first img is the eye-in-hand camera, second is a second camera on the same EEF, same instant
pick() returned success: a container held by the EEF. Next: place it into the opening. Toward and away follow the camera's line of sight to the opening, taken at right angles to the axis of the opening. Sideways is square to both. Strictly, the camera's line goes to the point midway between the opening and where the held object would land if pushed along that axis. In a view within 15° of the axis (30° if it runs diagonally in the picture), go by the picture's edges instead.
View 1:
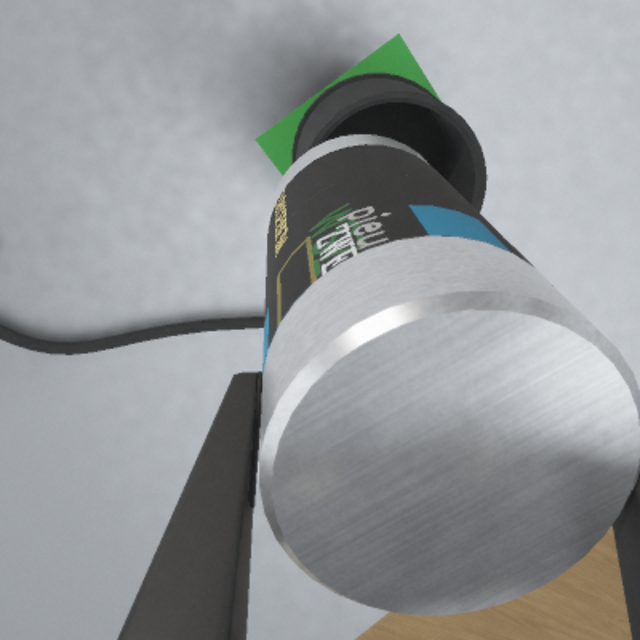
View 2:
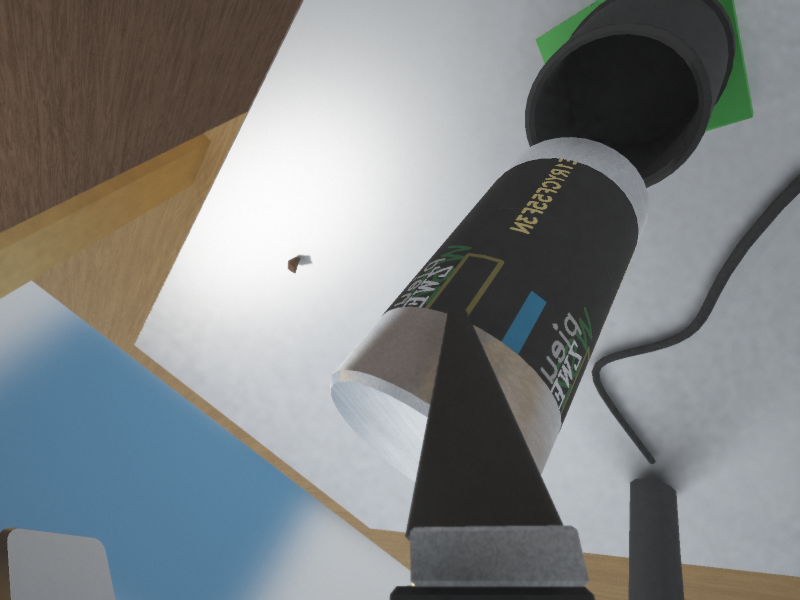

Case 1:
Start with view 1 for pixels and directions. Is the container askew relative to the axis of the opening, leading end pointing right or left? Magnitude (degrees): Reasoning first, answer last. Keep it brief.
Leading end at (358, 223)
50 mm back along its center line: (381, 280)
If it were straight, that would be at (380, 280)
The difference has a component of 0.7 px right
At about 3.65 px/mm, that's 0.7 / 3.65 = 0.2 mm
Its tail end leans asin(0.2 / 50) = 0° that way
Final answer: 0°
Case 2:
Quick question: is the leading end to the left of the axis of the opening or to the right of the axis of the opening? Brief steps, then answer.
Leading end at (358, 223), opening at (394, 188)
Gap along the axis ≈ 40.6 mm
Pushed straight in, it lands at (347, 192)
Its miss has a component of 44.1 px left
Scale that way ≈ 2.46 px/mm
Offset = 44.1 / 2.46 = 17.9 mm
Final answer: left
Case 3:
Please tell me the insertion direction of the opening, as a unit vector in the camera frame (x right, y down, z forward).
[-0.08, -0.36, 0.93]
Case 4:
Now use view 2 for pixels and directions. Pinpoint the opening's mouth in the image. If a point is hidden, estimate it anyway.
(605, 121)
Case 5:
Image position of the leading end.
(568, 204)
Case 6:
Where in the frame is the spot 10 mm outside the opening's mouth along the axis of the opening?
(599, 131)
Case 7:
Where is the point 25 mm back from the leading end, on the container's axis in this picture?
(548, 236)
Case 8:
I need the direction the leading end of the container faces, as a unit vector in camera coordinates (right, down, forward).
[0.55, -0.66, 0.51]
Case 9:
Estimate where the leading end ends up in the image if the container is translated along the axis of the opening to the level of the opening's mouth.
(595, 160)
